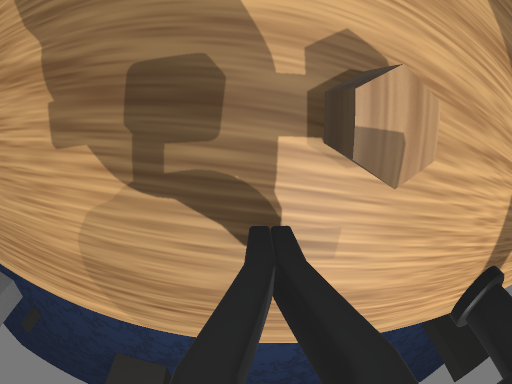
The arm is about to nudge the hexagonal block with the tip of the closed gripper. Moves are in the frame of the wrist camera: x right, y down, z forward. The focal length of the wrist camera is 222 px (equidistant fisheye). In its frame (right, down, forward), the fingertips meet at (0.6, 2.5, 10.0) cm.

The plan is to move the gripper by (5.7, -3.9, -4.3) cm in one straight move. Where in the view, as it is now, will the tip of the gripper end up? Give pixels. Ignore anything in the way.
(441, 151)

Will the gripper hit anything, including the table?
Yes.
